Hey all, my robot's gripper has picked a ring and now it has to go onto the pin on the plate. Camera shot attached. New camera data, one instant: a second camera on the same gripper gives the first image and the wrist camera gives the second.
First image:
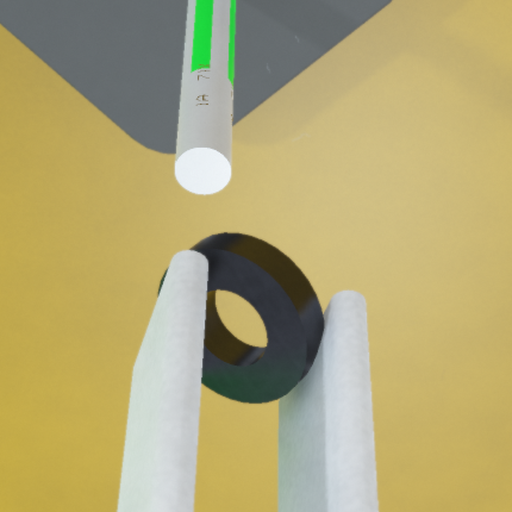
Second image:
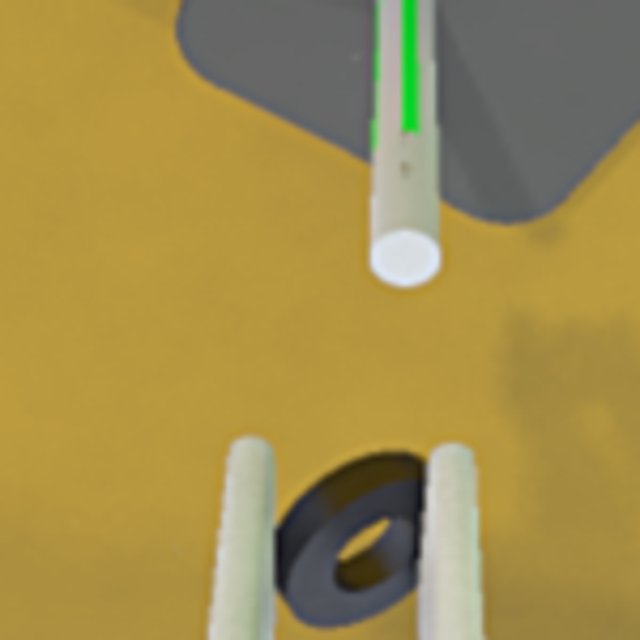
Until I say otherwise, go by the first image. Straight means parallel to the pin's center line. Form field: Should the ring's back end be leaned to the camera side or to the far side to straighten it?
The back end should be leaned 10° to the far side.

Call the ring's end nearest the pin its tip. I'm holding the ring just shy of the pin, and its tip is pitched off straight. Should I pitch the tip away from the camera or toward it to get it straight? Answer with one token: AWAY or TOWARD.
TOWARD

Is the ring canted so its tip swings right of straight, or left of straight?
Right

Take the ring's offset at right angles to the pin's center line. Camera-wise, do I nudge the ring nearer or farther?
farther

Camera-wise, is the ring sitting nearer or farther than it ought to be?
nearer
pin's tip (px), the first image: (202, 171)
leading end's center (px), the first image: (250, 310)
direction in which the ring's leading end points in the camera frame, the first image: [0.48, -0.52, 0.70]
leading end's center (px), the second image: (351, 524)
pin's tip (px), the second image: (405, 258)
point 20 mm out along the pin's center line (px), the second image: (405, 386)
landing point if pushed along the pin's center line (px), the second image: (358, 303)
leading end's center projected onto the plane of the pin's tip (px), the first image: (252, 140)
